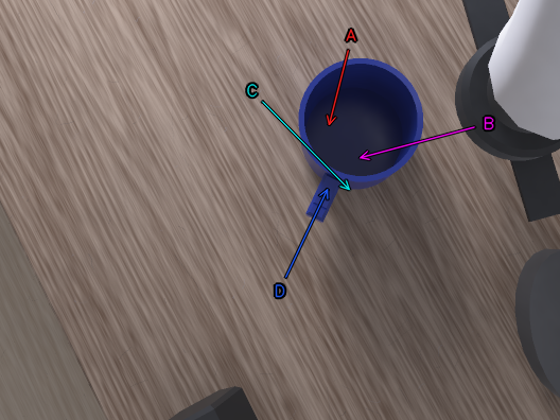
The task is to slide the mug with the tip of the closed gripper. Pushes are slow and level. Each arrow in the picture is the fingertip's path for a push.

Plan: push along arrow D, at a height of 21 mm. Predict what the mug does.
It slides along with almost no turn.

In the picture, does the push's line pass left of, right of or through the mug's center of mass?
Through it

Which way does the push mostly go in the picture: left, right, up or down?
up
